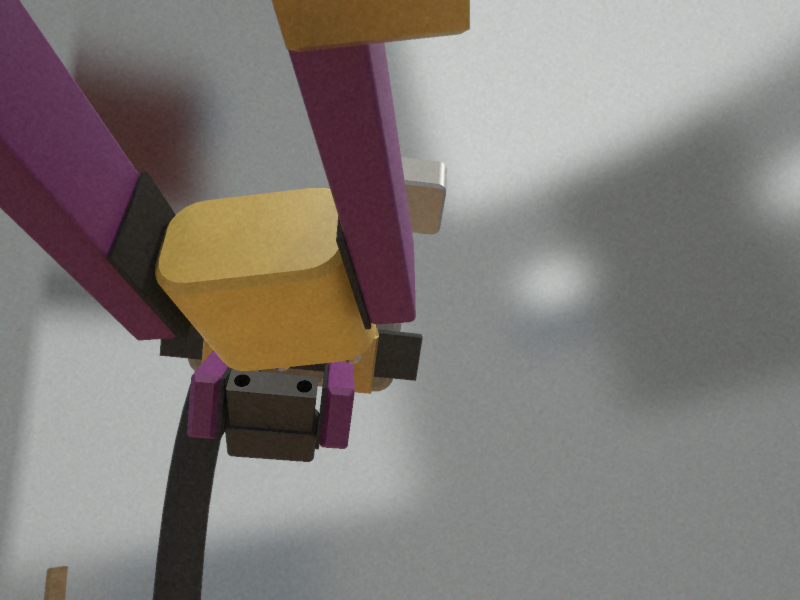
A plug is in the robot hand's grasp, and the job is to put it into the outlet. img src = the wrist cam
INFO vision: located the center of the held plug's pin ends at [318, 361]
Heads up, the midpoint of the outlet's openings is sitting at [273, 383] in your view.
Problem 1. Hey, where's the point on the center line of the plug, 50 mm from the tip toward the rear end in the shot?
[255, 239]
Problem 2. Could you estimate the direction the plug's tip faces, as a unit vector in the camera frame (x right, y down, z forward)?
[0.10, 0.57, 0.82]
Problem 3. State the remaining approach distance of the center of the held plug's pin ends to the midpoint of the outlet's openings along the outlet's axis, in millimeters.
25.2 mm
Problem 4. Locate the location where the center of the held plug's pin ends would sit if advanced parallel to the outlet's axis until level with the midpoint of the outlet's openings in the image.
[312, 414]
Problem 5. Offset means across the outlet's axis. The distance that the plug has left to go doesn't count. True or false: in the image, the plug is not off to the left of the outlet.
True
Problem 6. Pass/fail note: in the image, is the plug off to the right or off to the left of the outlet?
Off to the right
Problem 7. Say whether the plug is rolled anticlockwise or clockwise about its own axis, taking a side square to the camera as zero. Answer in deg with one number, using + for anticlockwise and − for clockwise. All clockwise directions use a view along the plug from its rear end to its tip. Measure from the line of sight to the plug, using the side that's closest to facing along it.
-25.5
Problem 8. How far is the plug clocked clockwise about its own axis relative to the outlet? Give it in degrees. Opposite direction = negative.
-2.8
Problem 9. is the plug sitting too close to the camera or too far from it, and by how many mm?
too close to the camera, 11.0 mm
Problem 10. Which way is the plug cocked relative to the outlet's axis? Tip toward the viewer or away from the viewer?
away
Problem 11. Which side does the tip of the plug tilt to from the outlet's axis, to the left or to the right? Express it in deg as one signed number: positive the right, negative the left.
17.3
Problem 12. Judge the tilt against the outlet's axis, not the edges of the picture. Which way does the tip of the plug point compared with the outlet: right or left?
Right
